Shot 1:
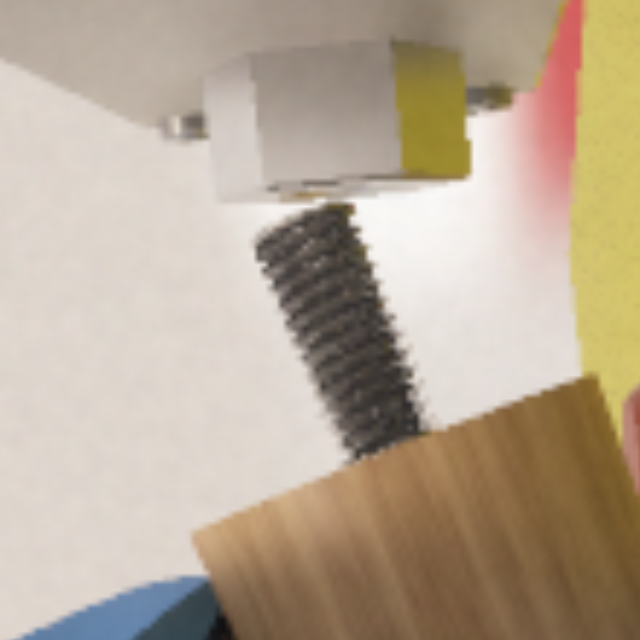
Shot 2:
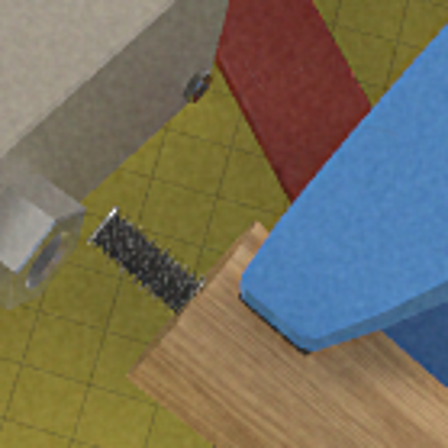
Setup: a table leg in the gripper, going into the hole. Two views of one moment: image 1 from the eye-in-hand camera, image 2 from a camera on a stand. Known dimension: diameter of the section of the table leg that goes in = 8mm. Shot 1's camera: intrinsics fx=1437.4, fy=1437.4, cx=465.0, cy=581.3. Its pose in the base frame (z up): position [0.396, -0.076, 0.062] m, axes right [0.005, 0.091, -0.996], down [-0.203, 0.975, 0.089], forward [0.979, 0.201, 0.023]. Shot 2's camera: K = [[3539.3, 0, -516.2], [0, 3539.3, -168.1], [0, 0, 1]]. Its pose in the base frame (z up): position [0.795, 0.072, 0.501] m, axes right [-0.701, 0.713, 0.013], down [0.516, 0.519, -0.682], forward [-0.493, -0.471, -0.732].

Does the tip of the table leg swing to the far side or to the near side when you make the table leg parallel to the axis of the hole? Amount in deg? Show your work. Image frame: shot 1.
If it were straight, the table leg would be seen about 87° from end-on
It's seen about 79° from end-on
Its rear end leans 87 - 79 = 8° to the near side, so its tip points to the far side
Answer: near side, 8°
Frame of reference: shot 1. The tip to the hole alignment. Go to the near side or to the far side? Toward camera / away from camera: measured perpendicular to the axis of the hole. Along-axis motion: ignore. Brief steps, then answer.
Shot 1: tip at (300, 221), hole at (344, 192)
Shot 2: tip at (100, 224), hole at (47, 260)
Let g be the gap along the axis, d the offset away from shot 1's camera, and s the offset to the right in shot 1
s ≈ -3.4 mm
In shot 1 it looks 1.7 mm out along the axis: 1.0 g + 0.07 d = 1.7
In shot 2 it looks -9.0 mm across the axis (down is positive): 0.78 d + 0.63 s = -9.0
Solving: g = 2.3 mm, d = -8.8 mm
Answer: far side
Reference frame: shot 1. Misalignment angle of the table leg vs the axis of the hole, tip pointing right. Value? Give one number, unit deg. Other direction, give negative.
-16
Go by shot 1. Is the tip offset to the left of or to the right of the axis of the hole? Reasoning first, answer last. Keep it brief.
Tip at (300, 221), hole at (344, 192)
Gap along the axis ≈ 2.3 mm
Pushed straight in, it lands at (296, 187)
Its miss has a component of 46.9 px left
Scale that way ≈ 13.95 px/mm
Offset = 46.9 / 13.95 = 3.4 mm
Answer: left
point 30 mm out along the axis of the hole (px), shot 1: (385, 582)
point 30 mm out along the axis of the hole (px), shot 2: (210, 378)
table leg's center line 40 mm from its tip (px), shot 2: (312, 400)
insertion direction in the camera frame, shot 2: [-0.71, -0.52, 0.47]
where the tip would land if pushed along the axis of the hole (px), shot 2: (87, 215)
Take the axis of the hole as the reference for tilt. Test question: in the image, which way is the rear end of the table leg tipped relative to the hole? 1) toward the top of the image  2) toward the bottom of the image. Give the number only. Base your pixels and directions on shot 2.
2
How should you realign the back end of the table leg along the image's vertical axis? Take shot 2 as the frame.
Tilt it up
